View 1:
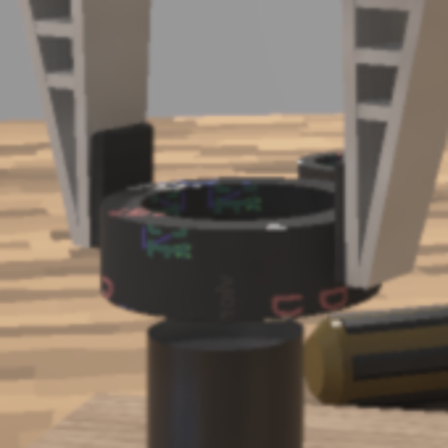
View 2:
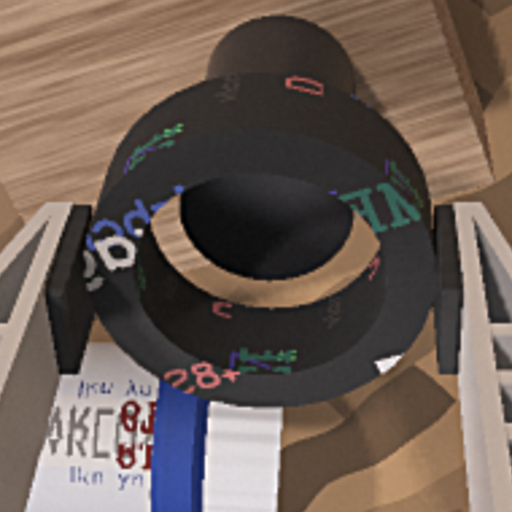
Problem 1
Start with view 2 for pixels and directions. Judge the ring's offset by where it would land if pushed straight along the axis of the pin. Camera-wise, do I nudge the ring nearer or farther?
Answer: farther
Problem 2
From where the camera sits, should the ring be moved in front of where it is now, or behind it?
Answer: behind
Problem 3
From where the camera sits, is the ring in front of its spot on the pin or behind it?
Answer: in front
